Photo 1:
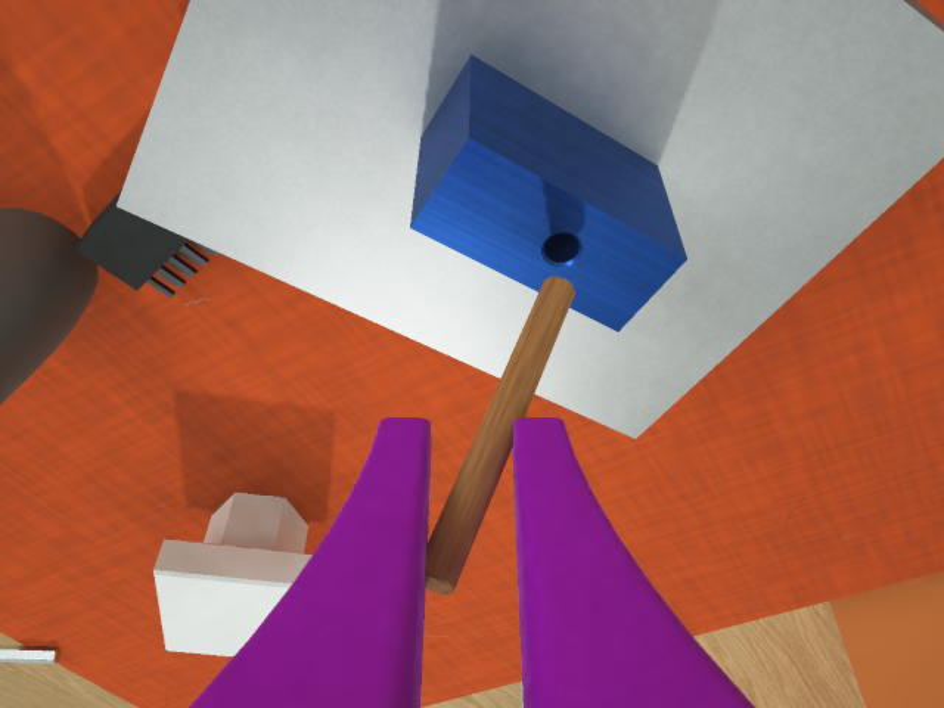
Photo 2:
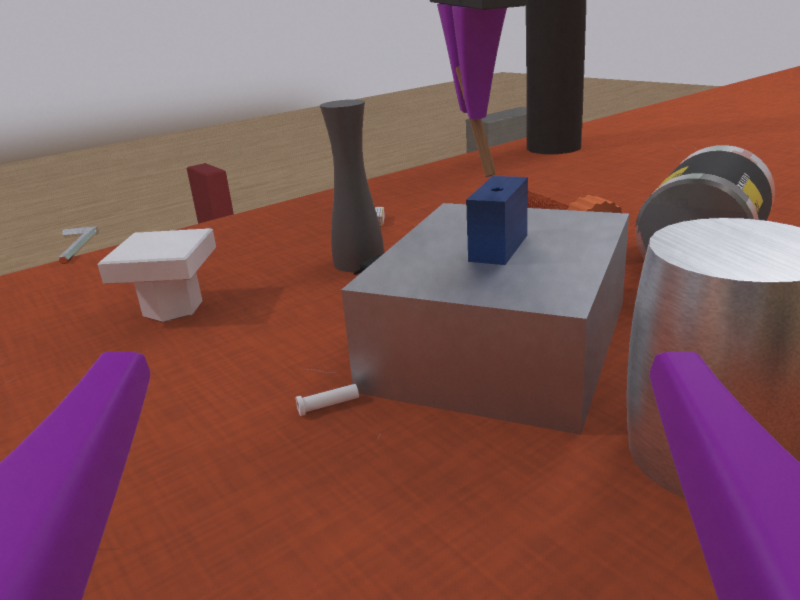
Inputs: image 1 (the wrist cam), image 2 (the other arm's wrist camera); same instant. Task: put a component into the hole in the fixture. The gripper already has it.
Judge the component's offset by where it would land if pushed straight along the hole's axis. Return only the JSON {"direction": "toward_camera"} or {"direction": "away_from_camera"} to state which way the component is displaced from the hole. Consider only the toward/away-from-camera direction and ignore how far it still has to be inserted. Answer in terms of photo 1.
{"direction": "away_from_camera"}
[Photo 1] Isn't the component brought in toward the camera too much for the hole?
No
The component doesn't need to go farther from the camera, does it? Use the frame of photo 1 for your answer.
No, it doesn't.
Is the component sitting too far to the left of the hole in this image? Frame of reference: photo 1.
Yes
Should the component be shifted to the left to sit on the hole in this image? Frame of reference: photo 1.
No
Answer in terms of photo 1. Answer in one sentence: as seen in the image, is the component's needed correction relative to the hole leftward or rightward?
Its needed correction is rightward.
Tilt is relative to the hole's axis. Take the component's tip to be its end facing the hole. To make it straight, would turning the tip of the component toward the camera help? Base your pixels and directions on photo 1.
No
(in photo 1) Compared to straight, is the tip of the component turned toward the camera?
Yes
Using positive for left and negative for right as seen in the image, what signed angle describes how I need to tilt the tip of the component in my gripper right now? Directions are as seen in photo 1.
22°
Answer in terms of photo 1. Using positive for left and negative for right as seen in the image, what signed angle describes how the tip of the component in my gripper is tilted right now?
-22°
